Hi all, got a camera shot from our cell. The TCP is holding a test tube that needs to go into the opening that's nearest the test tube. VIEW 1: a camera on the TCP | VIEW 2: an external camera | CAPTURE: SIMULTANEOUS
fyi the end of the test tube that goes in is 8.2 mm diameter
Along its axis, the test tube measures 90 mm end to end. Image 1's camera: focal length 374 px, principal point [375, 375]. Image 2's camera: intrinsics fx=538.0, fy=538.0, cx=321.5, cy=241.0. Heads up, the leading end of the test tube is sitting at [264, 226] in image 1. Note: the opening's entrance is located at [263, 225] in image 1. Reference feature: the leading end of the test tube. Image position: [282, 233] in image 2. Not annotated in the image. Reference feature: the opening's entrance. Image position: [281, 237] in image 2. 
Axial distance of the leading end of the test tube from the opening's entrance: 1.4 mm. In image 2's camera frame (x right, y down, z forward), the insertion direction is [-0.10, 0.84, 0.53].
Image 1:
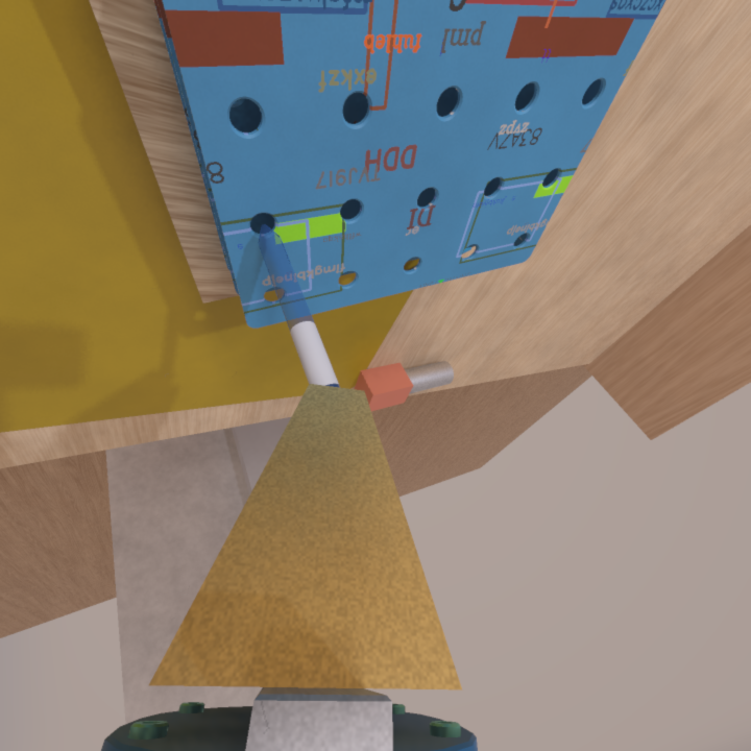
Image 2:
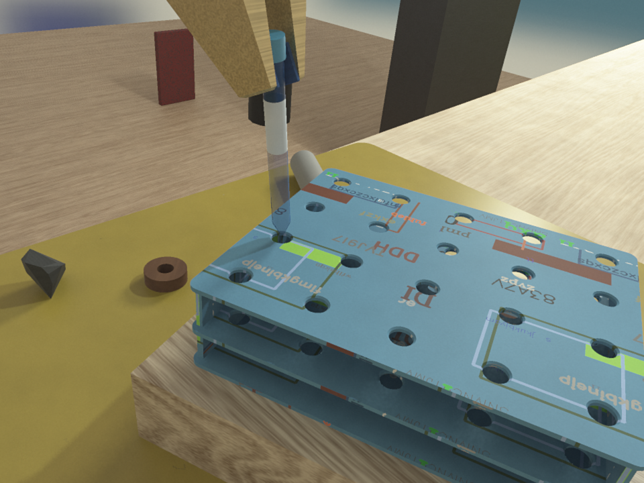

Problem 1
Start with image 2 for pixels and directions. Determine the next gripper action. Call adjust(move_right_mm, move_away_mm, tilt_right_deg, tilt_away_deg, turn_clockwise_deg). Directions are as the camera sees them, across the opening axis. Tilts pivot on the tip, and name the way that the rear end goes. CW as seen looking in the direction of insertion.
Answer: adjust(-0.1, -0.7, 5, 9, 0)
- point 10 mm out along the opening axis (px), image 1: [271, 242]
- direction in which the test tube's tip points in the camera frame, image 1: [-0.38, -0.86, 0.33]
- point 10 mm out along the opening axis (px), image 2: [282, 218]
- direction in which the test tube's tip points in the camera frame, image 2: [-0.01, 0.75, 0.67]
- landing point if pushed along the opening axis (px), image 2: [281, 236]
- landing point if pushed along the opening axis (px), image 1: [262, 224]
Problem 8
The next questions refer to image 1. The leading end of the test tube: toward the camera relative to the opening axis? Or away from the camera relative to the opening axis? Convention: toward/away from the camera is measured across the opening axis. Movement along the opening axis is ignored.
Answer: toward
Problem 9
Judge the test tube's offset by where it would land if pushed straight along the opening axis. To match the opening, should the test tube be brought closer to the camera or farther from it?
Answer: Farther
